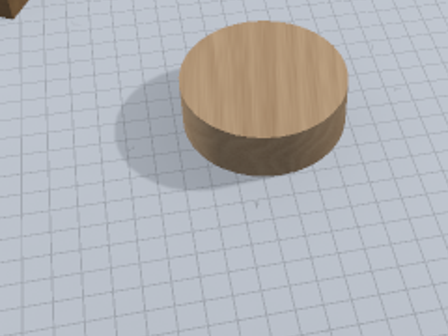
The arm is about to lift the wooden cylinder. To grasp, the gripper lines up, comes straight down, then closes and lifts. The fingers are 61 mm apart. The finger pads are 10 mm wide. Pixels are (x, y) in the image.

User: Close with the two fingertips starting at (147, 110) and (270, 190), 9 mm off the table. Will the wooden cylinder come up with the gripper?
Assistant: No.
